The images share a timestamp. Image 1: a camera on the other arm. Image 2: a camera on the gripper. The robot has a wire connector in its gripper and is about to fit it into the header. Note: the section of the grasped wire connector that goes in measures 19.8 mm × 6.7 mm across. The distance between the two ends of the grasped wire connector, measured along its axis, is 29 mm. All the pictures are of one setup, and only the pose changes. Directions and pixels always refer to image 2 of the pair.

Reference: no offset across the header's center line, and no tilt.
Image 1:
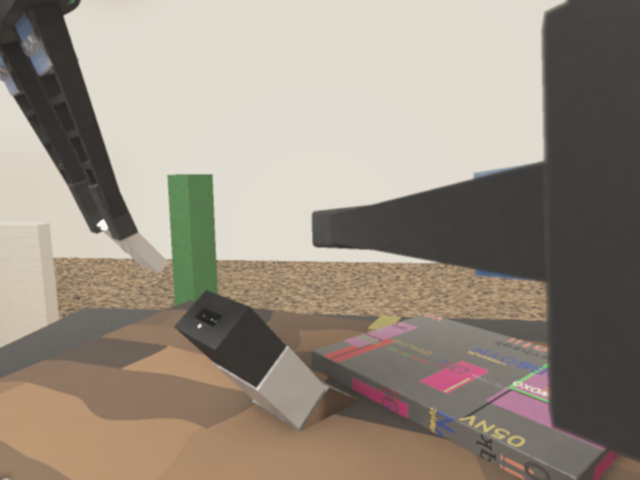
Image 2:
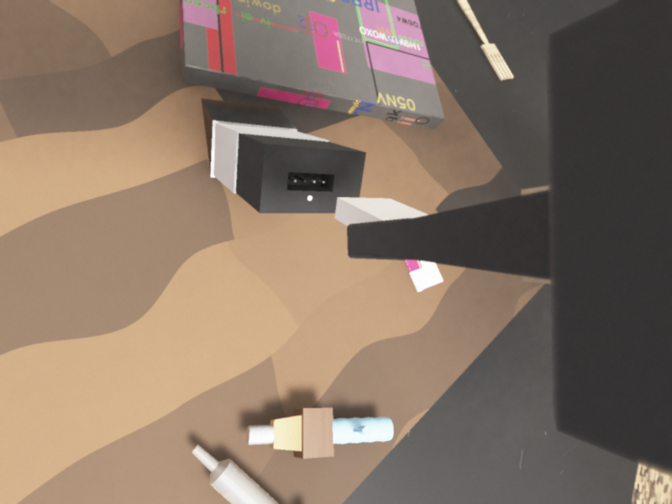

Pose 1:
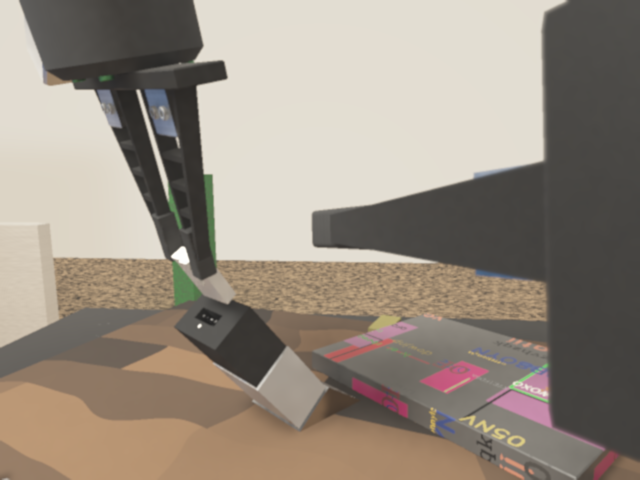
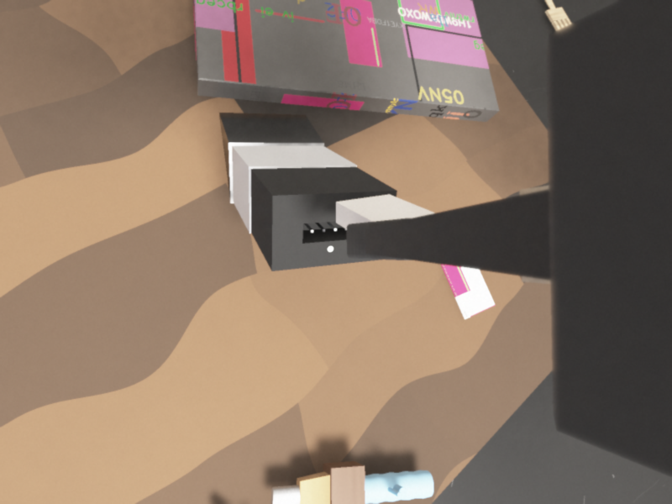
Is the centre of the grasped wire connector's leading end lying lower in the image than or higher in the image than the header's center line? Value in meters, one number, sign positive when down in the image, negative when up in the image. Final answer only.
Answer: -0.010

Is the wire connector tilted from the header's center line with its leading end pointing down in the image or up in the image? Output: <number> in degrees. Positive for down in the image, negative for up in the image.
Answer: 3

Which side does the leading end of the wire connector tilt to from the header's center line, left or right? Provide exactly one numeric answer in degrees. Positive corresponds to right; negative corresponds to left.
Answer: -6

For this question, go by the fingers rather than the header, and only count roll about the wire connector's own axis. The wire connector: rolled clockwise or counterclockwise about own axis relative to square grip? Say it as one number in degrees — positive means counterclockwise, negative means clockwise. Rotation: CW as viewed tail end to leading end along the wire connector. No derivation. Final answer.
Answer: 8

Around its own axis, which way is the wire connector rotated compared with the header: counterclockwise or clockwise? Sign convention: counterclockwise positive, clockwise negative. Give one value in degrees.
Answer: 3

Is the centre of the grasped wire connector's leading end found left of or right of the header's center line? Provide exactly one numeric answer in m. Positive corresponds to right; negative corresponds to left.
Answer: 0.008
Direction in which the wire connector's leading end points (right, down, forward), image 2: [-0.46, -0.34, 0.82]

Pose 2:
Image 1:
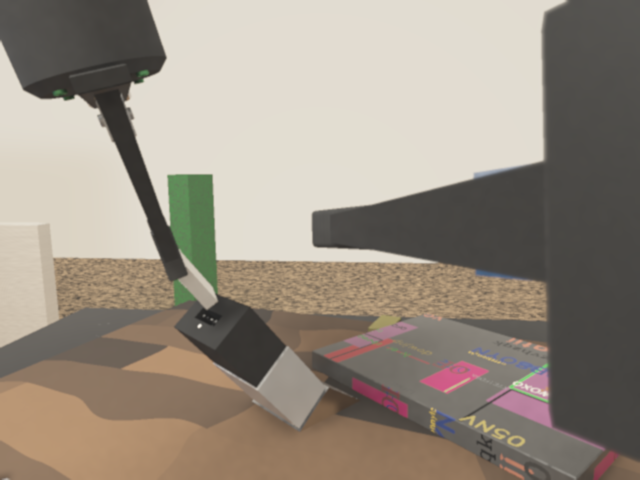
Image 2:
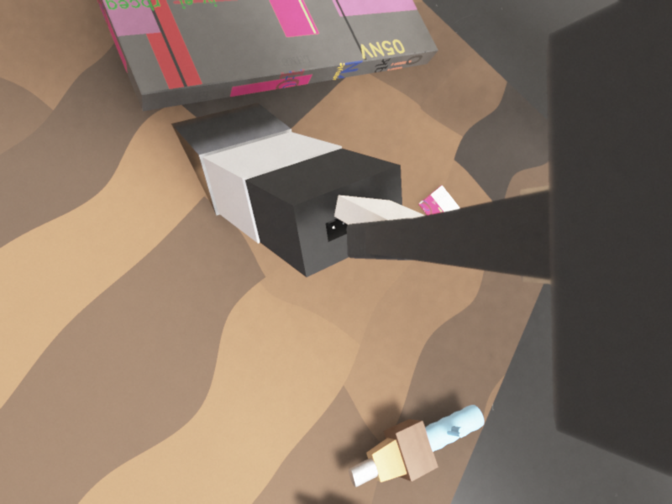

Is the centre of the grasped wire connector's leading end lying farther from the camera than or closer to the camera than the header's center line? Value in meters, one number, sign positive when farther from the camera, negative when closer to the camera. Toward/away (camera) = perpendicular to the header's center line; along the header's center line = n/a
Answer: -0.004

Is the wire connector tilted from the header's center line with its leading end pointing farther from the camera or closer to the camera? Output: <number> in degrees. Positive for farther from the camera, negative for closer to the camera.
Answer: 8

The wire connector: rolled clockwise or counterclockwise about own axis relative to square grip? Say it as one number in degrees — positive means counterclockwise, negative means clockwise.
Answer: -4

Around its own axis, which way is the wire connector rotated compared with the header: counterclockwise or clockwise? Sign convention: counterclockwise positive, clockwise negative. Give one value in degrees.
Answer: -22

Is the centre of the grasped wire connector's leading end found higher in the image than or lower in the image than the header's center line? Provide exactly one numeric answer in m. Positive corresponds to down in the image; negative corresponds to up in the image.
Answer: -0.006
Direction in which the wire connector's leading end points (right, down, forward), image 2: [-0.46, -0.34, 0.82]

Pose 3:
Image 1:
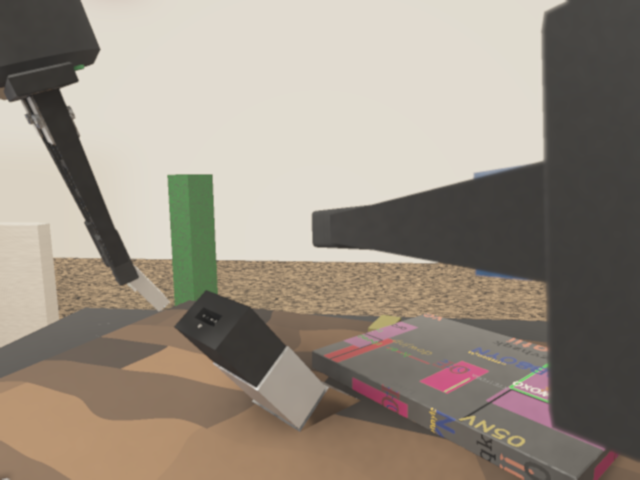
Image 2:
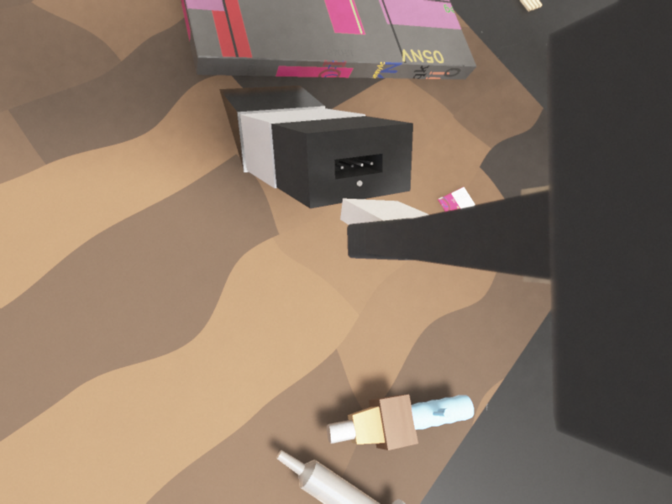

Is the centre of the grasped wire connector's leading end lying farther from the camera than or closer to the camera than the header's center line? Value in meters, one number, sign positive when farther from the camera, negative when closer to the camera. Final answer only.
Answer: -0.004

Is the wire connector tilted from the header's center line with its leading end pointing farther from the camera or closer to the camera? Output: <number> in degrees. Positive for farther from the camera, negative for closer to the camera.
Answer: 5

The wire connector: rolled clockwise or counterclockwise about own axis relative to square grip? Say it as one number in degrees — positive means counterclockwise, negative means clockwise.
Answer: 0

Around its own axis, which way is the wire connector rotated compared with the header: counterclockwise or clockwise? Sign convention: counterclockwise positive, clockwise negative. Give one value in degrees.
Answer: -10

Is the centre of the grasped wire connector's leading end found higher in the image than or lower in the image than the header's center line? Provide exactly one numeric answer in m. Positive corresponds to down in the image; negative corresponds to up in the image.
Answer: 0.012
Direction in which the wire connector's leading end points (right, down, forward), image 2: [-0.38, -0.32, 0.87]
